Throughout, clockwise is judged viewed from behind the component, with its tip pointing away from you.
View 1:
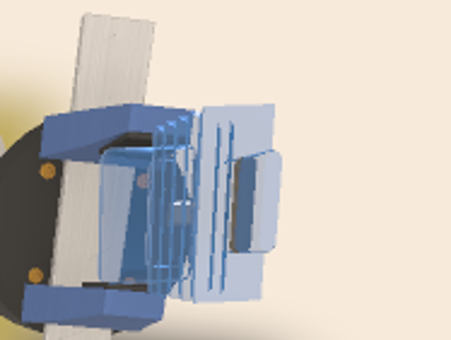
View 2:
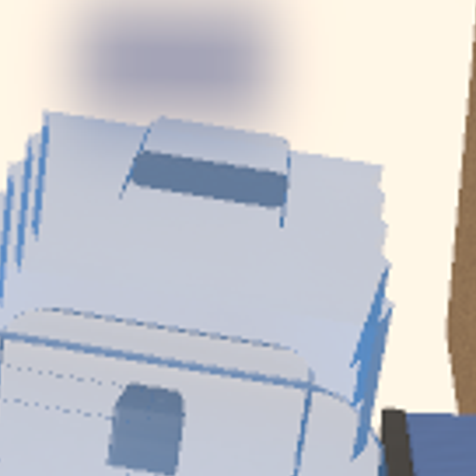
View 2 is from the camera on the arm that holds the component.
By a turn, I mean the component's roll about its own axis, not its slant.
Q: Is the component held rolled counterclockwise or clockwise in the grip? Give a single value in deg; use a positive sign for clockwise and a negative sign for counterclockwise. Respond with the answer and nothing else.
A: 8
